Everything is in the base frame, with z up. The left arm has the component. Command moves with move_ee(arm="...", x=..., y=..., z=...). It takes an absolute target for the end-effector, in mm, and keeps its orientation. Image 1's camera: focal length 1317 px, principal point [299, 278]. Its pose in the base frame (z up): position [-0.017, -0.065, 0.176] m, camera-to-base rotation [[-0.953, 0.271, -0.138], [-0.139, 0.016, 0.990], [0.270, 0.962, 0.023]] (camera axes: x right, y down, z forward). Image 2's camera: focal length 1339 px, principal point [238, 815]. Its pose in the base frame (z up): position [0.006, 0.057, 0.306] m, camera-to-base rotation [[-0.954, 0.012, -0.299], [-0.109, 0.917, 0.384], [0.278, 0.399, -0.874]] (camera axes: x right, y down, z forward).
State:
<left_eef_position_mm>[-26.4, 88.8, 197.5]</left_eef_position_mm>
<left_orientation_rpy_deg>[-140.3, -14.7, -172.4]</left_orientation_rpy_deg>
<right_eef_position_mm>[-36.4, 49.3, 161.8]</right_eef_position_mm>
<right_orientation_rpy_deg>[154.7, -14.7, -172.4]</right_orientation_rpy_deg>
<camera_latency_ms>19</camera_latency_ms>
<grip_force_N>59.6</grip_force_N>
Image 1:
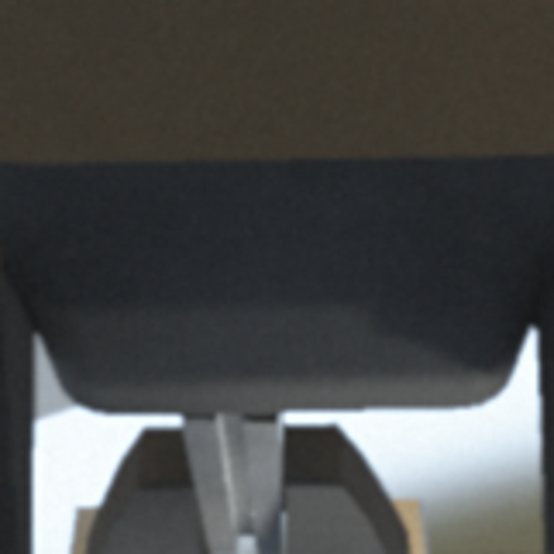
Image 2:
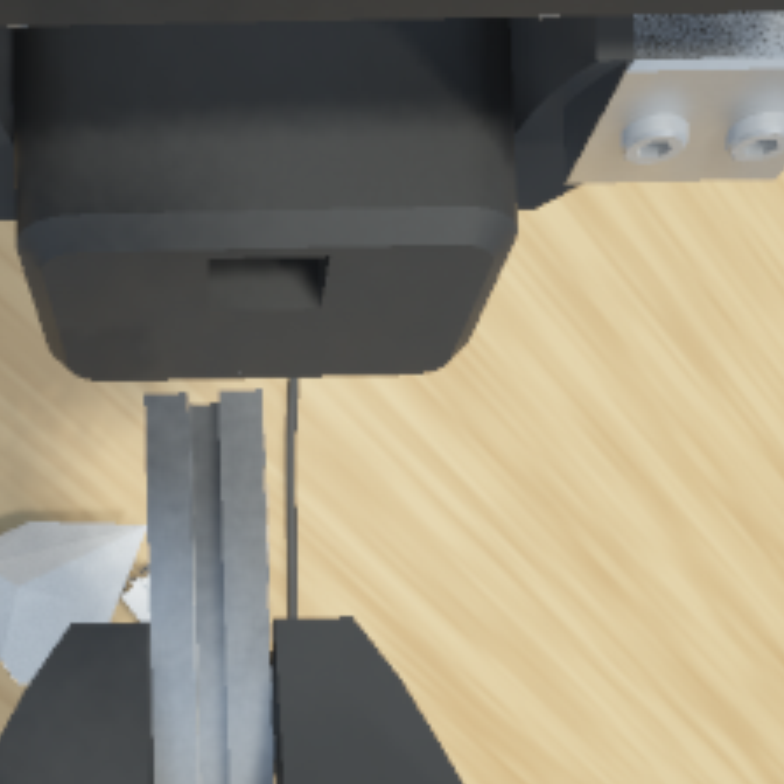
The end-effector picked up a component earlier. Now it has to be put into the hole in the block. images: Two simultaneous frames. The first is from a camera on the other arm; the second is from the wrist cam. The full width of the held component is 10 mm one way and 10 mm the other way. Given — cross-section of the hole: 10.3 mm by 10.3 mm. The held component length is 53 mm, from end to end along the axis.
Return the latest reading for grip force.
59.6 N
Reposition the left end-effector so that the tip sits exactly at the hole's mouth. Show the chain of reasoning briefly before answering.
Now at [-26.4, 88.8, 197.5]
Move by [-5.3, -10.9, -3.3]
x: -26.4 - 5.3 = -31.7
y: 88.8 - 10.9 = 77.9
z: 197.5 - 3.3 = 194.2
Answer: move_ee(arm="left", x=-31.7, y=77.9, z=194.2)
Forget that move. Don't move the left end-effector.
move_ee(arm="left", x=-26.4, y=88.8, z=197.5)
